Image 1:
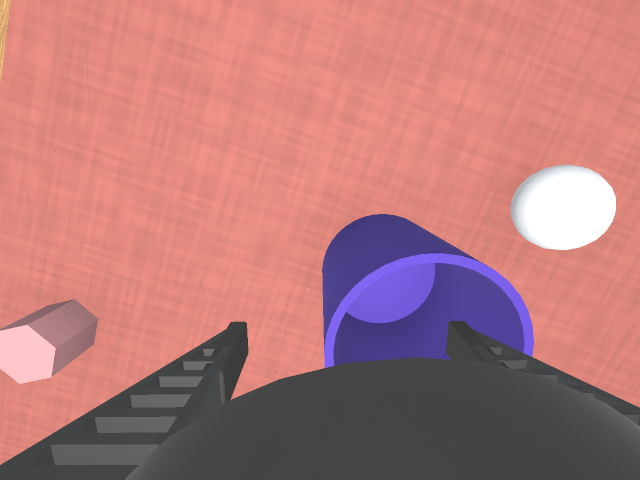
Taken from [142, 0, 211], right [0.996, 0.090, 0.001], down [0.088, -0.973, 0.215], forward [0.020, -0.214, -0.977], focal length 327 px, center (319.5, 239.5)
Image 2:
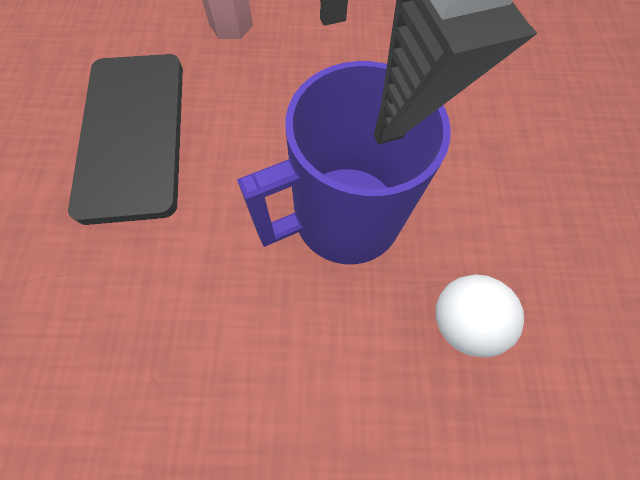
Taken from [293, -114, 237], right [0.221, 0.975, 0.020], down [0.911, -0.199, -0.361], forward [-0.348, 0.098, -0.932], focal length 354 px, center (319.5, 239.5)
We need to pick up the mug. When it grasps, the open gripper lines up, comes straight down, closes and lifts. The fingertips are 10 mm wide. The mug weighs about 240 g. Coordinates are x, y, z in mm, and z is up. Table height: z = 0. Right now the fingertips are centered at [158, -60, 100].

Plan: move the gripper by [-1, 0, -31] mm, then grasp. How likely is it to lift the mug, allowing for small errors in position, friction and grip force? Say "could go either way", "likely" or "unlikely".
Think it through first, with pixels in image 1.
Open fingertips: [259, 302] and [418, 302]
Their height above the table: 69 mm
Way in: clear.
The fingers overlap it by 32 mm from their tips.
Width at the pads: 6 mm
Once gripped, the pads press on it head-on.
Weight: about 240 g
Center of mass: [395, 306], 40 mm horizontally from the middle of where it's gripped
The pads can hold that.
Answer: likely
